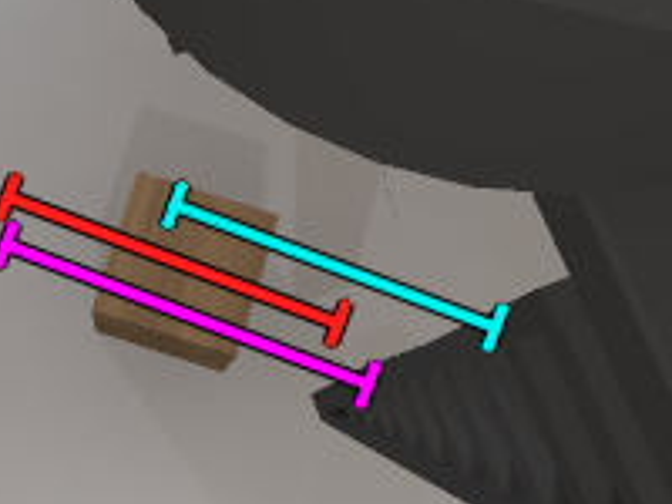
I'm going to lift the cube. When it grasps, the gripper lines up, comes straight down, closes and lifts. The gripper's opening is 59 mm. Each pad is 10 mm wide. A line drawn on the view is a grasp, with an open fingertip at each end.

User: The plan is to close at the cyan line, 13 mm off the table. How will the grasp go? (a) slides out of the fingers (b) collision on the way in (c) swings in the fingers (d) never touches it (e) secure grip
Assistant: b
